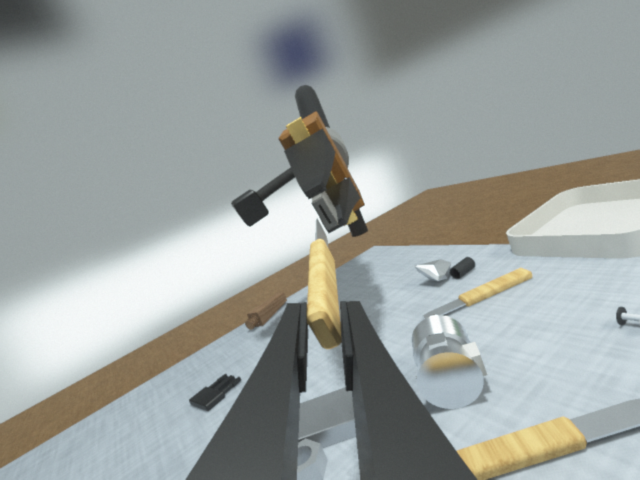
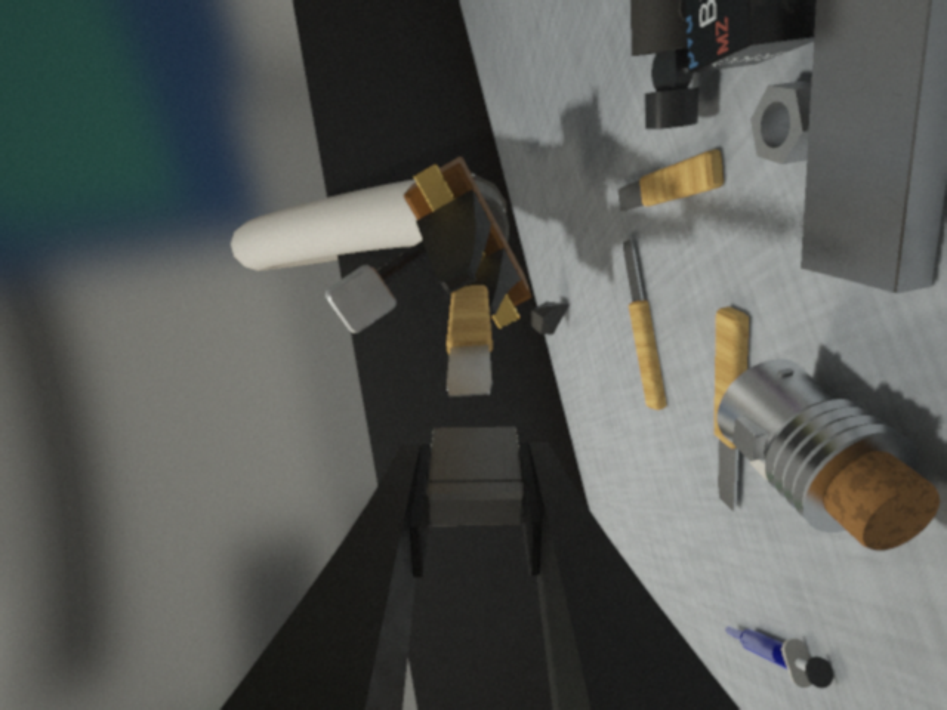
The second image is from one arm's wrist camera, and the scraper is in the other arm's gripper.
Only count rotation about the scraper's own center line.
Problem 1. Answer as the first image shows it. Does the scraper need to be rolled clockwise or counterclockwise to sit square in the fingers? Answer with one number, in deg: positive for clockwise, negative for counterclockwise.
25
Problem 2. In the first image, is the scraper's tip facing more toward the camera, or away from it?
away
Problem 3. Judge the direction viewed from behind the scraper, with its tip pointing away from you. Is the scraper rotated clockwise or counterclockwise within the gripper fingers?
counterclockwise
